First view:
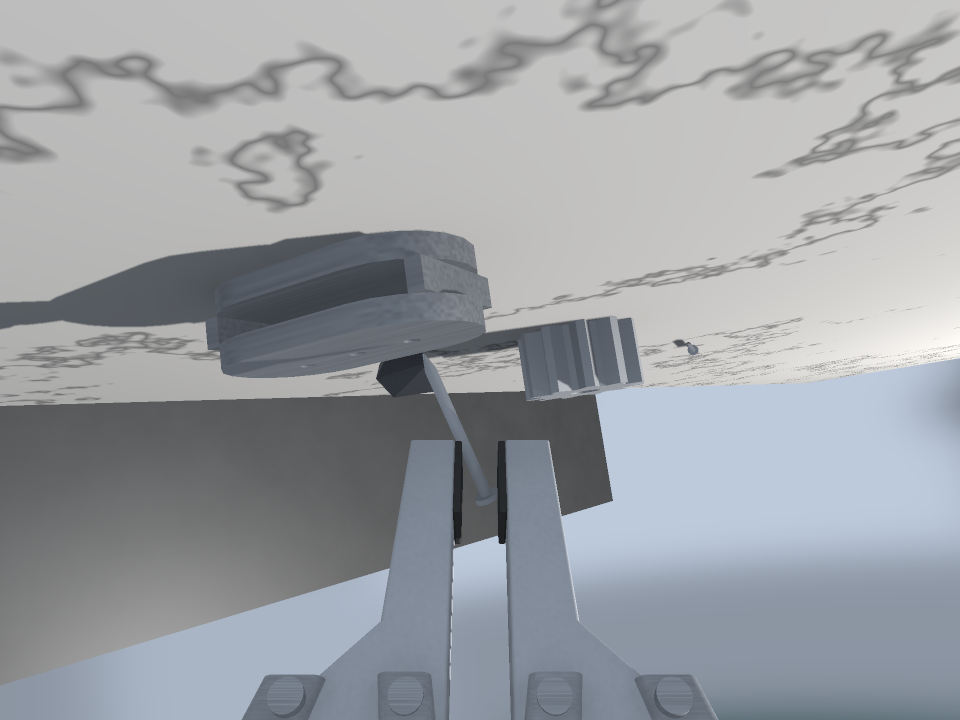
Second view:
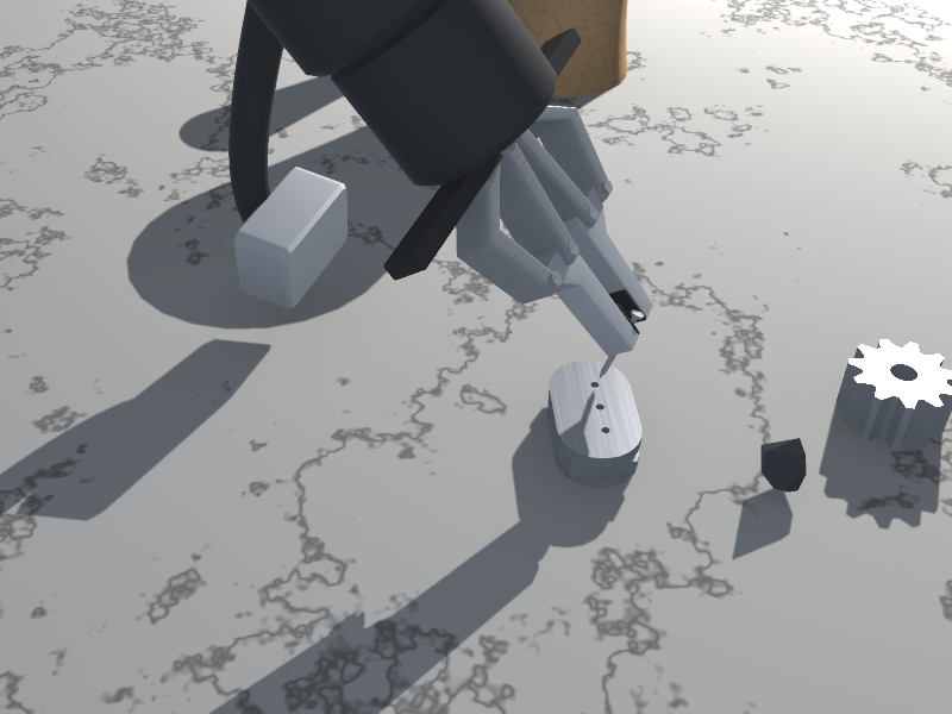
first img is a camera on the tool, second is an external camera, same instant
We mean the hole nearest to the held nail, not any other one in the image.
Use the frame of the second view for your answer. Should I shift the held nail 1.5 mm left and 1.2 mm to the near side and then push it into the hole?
No. Swing the held nail's rear end 21.3 degrees left and 11.0 degrees to the near side, pivoting on its tip. Then make that move, and guide it straight in.
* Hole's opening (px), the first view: (412,340)
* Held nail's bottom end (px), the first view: (423,353)
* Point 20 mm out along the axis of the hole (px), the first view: (427,458)
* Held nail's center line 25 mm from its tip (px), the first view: (480,480)
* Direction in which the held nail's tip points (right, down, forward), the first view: [-0.39, -0.90, -0.18]
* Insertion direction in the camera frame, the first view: [-0.14, -0.98, 0.14]
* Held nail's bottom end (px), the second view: (599,378)
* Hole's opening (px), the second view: (594,384)
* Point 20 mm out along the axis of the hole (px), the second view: (599,340)
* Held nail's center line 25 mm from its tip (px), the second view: (632,322)
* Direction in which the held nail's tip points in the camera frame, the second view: [-0.39, 0.78, 0.49]
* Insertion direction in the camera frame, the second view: [-0.01, 0.77, 0.64]
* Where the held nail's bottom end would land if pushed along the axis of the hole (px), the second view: (599,383)
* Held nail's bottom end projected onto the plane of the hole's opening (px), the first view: (421,340)
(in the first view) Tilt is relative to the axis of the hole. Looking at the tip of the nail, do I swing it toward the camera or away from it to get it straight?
Away
